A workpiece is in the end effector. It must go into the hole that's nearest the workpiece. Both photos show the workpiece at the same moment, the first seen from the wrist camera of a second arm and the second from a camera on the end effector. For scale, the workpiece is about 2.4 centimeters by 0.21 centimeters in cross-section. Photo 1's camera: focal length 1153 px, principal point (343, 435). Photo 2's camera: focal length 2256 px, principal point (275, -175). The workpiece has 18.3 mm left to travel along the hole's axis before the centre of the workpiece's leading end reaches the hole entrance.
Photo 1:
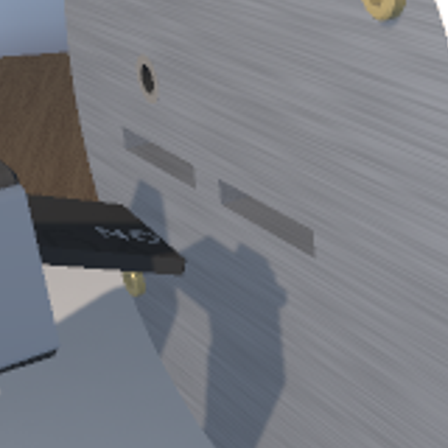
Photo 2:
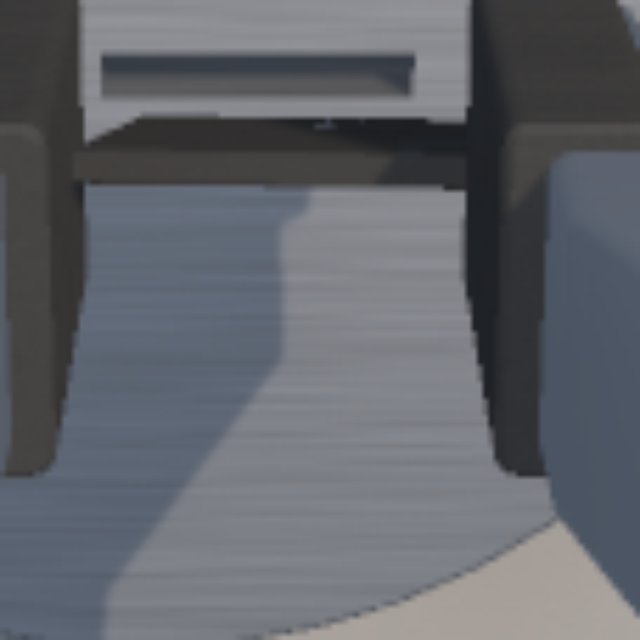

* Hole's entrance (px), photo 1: (264, 216)
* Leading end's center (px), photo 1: (152, 238)
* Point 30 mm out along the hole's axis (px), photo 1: (60, 273)
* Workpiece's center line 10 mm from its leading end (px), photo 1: (76, 230)
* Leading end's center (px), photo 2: (303, 131)
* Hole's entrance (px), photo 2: (257, 76)
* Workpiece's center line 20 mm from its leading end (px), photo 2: (283, 153)
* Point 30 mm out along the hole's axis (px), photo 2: (265, 231)
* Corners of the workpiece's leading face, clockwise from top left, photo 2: (143, 115), (465, 119), (465, 148), (143, 143)
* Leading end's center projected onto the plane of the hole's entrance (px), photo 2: (294, 46)
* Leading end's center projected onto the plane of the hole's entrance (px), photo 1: (274, 204)
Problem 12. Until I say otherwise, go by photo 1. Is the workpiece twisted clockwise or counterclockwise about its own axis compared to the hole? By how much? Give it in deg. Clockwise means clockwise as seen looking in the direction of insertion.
0.6° counterclockwise
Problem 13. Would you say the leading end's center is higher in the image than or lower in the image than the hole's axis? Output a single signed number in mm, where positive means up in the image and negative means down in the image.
1.2
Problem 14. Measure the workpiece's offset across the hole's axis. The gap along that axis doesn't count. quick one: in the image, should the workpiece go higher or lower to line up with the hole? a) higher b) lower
b
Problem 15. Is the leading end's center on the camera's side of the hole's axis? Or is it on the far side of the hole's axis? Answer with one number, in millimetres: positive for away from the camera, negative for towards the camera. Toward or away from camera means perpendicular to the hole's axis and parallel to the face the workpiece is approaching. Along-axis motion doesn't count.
-3.9
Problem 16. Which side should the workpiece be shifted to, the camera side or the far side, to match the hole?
The far side, 3.9 mm.
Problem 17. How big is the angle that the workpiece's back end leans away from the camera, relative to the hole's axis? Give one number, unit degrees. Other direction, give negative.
-1.5
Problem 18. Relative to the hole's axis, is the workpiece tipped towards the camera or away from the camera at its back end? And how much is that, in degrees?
1.5° towards
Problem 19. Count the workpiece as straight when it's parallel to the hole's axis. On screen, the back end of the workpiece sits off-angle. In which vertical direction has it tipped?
Up
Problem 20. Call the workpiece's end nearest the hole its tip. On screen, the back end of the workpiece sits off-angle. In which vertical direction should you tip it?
Down
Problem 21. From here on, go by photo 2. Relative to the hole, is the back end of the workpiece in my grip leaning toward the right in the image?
No
